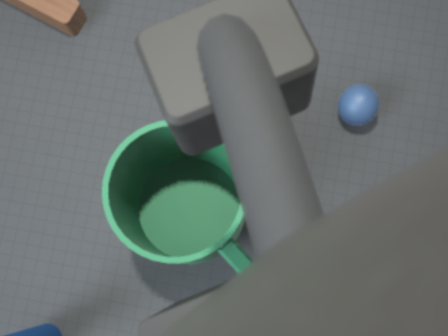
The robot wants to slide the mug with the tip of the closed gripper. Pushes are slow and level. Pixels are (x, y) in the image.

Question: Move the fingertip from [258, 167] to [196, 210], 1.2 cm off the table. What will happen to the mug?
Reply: It slides along with almost no turn.
